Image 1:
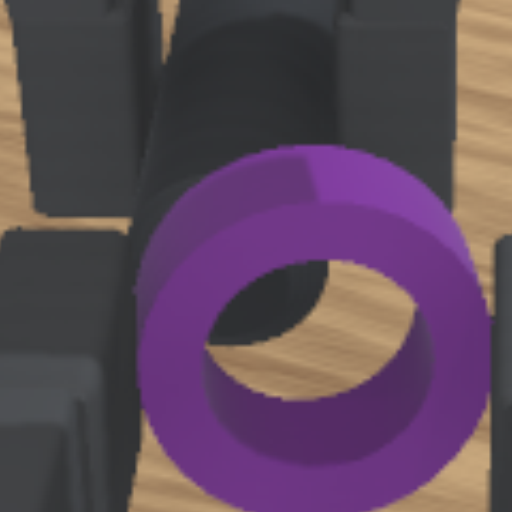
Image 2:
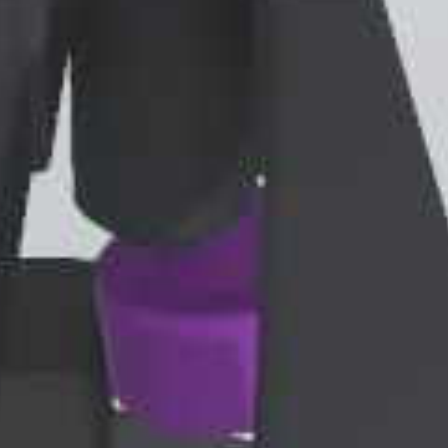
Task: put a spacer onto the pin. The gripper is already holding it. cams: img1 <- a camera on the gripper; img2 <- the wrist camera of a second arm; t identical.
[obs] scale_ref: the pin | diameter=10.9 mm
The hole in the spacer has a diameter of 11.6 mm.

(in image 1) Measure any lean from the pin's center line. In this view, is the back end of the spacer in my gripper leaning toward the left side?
No

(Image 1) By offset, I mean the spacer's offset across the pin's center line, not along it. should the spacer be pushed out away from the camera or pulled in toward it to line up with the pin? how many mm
pushed out away from the camera, 0.7 mm

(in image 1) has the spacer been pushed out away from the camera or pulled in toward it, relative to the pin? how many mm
pulled in toward the camera, 0.7 mm

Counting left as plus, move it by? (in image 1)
4.4 mm

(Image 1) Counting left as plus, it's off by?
-4.4 mm

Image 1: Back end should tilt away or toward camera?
away

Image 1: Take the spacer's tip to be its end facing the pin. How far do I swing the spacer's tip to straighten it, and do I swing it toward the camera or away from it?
9°, toward the camera

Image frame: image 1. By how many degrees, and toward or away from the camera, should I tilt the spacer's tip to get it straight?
9 degrees, toward the camera.
